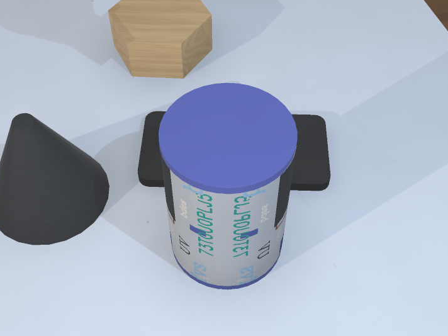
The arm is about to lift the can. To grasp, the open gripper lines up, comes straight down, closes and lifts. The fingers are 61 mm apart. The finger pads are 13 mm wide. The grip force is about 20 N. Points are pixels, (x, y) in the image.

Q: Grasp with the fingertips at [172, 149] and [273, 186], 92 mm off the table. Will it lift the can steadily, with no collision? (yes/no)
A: no
